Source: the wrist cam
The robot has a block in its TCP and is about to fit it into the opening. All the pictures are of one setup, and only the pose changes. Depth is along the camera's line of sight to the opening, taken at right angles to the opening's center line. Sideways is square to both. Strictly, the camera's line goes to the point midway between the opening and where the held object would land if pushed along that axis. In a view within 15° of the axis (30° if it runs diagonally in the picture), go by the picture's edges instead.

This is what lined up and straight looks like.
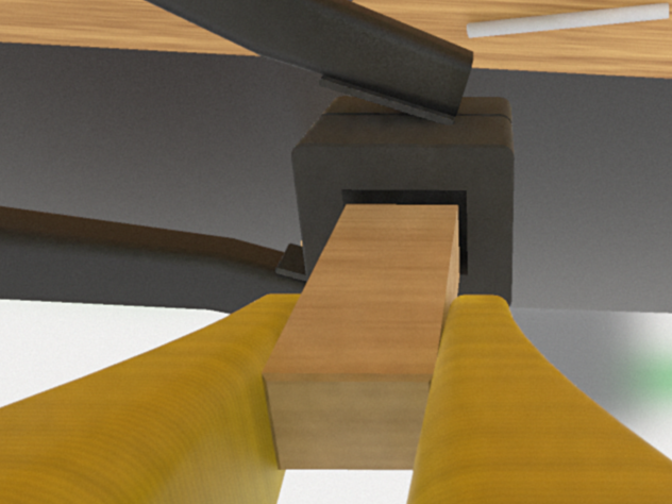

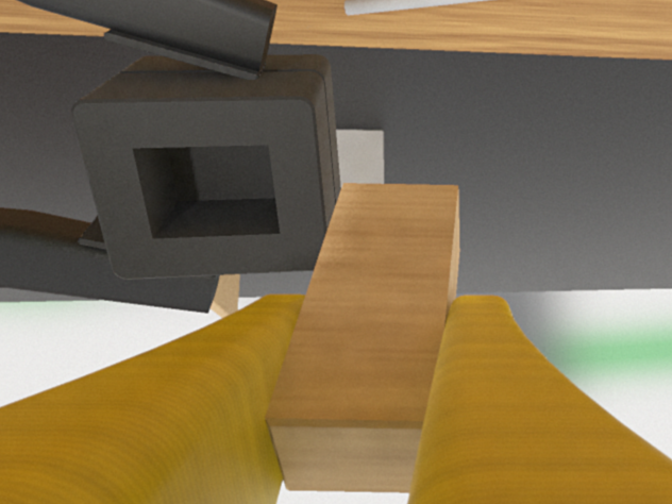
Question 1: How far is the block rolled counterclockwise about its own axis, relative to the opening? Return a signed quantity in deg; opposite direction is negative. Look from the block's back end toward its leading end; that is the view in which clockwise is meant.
1
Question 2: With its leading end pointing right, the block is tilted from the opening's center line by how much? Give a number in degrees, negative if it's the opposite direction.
4
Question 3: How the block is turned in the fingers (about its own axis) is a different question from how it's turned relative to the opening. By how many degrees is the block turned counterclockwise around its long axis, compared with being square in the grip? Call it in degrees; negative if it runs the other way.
-1
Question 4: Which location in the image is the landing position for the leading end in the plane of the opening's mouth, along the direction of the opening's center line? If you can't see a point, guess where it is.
(403, 199)
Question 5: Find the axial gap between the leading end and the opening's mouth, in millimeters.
6 mm

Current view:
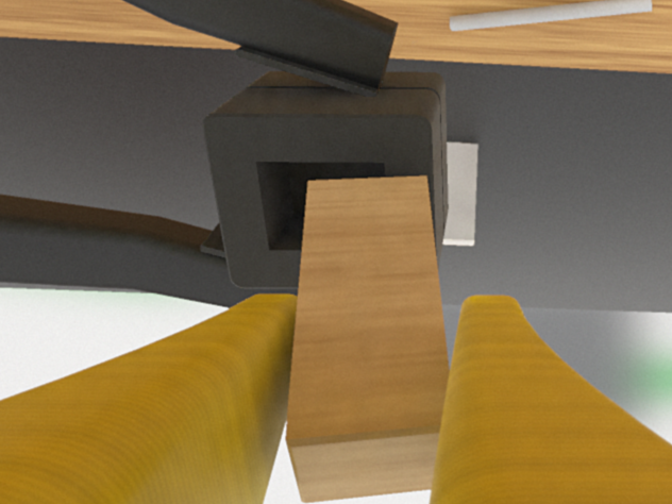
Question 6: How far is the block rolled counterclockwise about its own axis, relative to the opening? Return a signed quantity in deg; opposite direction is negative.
-2
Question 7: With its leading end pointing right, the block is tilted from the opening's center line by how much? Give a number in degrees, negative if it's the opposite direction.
-15
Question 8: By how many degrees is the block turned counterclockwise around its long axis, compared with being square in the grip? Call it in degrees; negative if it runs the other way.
-3
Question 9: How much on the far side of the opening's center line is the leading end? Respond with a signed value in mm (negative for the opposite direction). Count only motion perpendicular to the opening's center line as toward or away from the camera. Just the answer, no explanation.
-4
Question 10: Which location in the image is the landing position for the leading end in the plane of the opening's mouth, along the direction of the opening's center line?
(374, 201)
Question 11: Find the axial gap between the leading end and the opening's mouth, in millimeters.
3 mm

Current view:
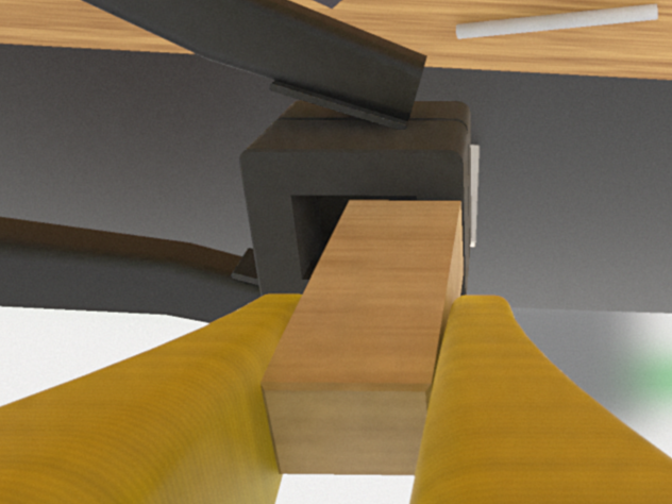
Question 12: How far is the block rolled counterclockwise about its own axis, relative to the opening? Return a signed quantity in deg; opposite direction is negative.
1
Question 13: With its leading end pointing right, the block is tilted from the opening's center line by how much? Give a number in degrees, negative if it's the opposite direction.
0
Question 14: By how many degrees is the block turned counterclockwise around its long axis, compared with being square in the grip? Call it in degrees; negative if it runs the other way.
1
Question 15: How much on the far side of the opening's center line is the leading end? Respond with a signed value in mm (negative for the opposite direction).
-4
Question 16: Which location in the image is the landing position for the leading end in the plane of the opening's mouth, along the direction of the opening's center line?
(409, 230)
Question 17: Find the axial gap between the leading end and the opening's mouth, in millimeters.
2 mm

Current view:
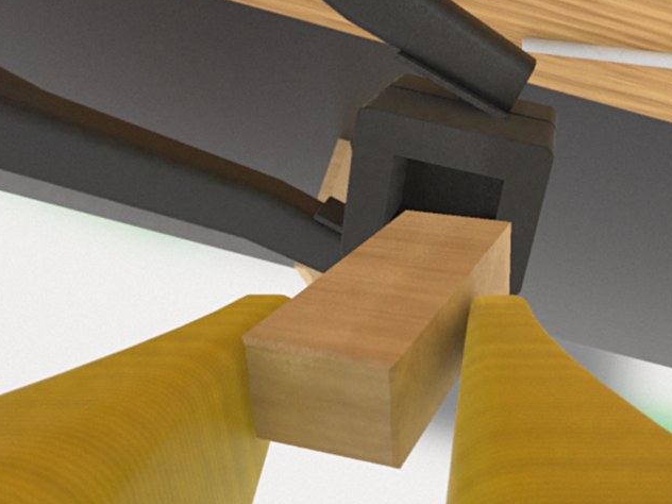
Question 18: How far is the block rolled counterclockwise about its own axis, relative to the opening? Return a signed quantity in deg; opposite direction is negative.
11
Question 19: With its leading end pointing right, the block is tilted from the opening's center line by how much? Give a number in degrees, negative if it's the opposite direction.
11
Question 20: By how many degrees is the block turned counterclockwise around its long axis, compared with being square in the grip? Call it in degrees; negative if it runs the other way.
-1
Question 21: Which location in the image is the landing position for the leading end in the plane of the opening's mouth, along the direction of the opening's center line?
(471, 217)
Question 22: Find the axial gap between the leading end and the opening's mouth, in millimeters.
13 mm

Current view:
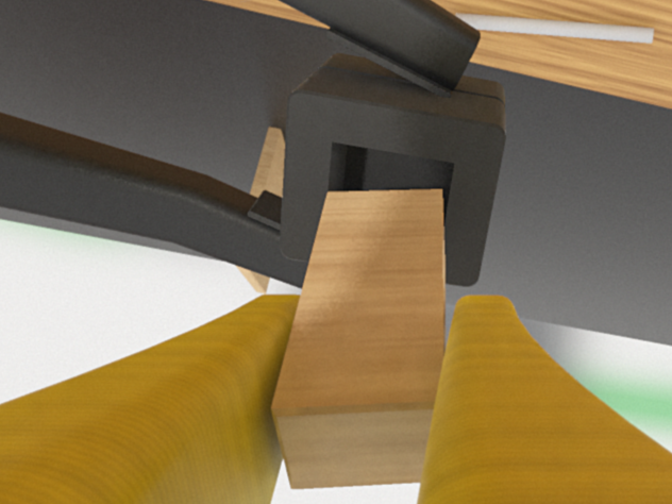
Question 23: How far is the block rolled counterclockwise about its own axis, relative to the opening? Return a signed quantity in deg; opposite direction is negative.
10
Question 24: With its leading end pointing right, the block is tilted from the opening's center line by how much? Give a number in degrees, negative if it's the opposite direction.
-7
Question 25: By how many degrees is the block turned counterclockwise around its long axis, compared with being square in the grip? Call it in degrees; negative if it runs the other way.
0
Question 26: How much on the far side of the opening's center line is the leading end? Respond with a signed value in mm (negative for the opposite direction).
1
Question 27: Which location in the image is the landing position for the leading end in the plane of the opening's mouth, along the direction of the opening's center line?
(394, 206)
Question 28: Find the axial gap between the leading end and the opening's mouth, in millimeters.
6 mm

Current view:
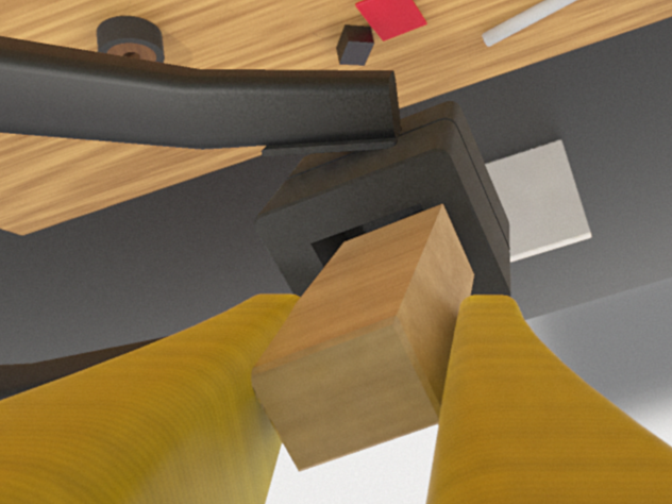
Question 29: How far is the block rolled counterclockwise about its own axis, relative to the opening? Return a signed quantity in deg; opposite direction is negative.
1
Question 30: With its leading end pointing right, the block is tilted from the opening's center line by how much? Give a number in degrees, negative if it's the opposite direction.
4
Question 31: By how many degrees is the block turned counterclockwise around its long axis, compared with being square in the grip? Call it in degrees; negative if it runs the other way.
22
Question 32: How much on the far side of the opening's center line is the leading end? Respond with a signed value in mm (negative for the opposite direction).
-3
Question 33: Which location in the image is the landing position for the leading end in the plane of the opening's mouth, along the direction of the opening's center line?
(411, 250)
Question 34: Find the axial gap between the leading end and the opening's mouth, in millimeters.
2 mm

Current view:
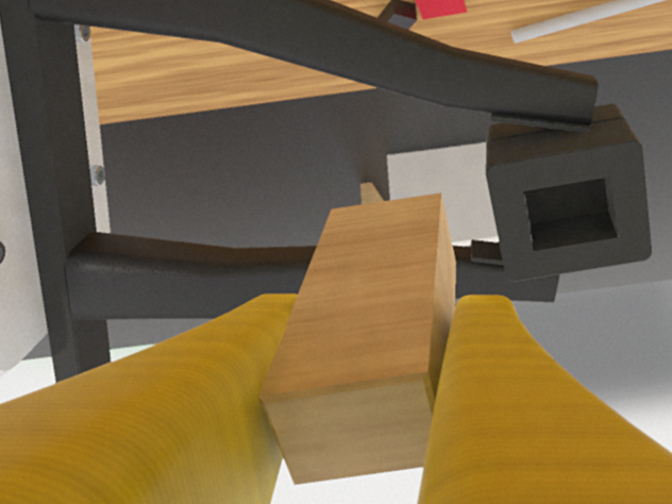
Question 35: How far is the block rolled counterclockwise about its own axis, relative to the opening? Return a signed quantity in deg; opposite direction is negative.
-2
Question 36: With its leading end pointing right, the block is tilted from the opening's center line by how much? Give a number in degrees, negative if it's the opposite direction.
-2
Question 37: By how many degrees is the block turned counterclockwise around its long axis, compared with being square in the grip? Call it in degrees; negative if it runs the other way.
9
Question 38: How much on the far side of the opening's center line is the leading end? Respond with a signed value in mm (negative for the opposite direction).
-15
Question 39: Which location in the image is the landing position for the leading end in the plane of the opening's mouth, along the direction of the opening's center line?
(420, 145)
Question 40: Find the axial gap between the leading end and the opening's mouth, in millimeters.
39 mm
